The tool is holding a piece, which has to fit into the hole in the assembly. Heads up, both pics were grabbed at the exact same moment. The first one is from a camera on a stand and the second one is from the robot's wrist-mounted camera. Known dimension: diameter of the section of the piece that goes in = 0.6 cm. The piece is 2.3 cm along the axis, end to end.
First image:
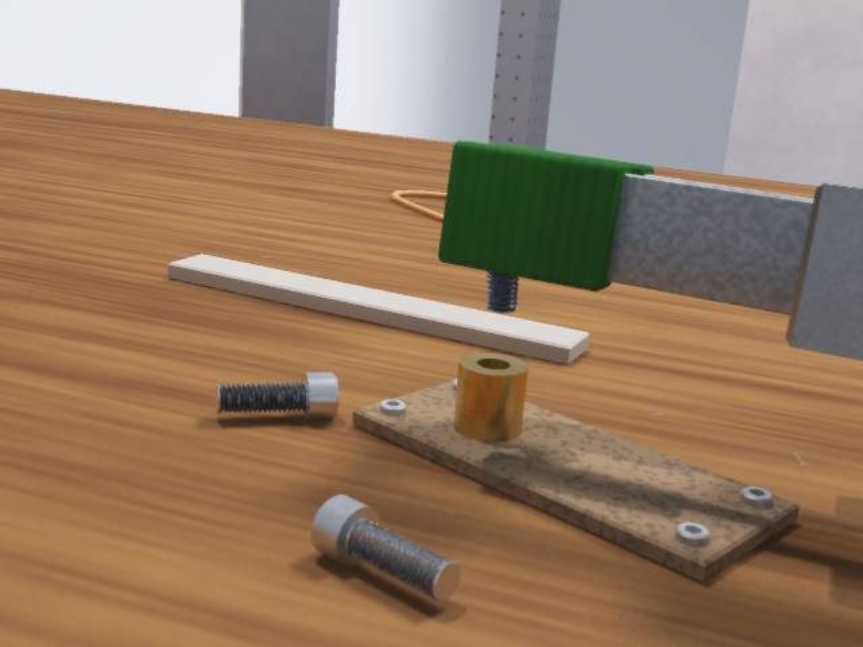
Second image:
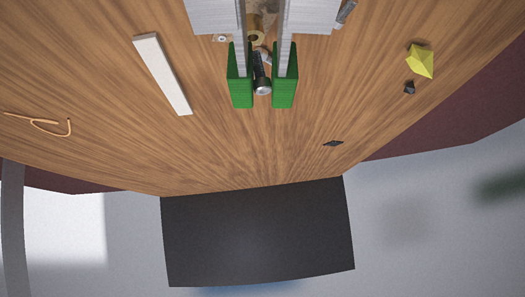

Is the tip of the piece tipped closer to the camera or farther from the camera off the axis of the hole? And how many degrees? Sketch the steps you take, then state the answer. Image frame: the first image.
If it were straight, the piece would be seen about 75° from end-on
It's seen about 71° from end-on
Its rear end leans 75 - 71 = 4° closer to the camera, so its tip points farther from the camera
Final answer: Farther, 4°
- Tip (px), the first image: [501, 308]
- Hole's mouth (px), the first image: [493, 363]
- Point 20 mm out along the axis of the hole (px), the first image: [503, 260]
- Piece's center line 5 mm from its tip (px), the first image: [502, 283]
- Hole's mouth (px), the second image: [252, 37]
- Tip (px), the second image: [254, 52]
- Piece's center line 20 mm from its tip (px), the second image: [262, 85]
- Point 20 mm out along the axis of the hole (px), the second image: [256, 67]
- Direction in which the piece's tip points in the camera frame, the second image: [-0.20, -0.96, 0.21]
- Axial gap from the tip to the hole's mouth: 10.9 mm
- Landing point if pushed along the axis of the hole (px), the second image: [252, 37]
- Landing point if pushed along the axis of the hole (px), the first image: [496, 364]
